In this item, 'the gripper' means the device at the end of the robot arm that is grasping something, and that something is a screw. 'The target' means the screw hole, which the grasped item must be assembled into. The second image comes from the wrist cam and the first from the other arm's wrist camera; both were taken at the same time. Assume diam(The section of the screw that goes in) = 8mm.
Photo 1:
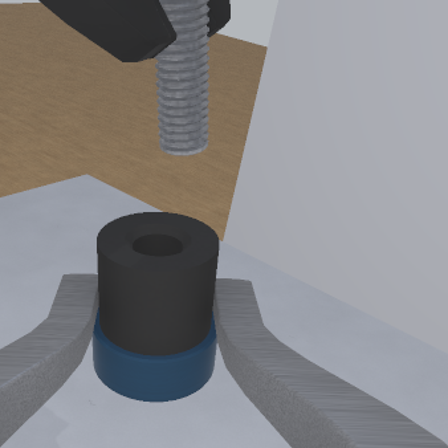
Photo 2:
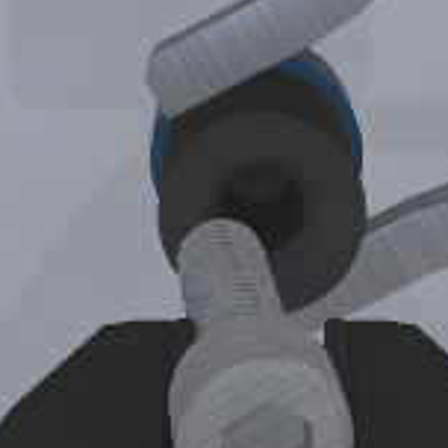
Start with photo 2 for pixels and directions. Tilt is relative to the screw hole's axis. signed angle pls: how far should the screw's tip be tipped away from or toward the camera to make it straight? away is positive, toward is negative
+2°
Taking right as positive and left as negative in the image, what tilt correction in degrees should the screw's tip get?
5°
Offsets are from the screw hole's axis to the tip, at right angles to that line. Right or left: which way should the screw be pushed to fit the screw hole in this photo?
It should be pushed to the right.
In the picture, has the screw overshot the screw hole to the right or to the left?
It has overshot to the left.
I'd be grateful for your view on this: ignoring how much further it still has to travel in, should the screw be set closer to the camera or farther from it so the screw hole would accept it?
farther
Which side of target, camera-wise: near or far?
Near.
